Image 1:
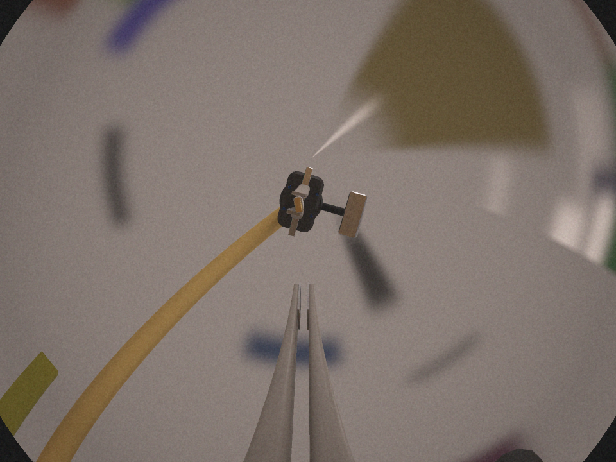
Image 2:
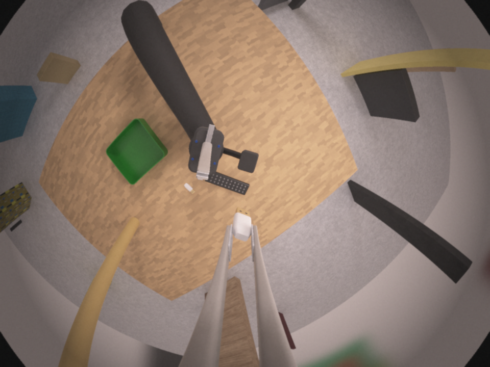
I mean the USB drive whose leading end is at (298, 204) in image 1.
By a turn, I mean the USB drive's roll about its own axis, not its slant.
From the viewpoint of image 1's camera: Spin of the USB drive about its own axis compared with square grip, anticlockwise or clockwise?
Anticlockwise

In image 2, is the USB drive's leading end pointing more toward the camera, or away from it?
Away

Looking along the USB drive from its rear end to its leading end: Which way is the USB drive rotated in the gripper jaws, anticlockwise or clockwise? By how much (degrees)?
24 degrees clockwise

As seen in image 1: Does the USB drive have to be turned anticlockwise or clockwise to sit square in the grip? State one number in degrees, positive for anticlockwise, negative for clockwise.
-24
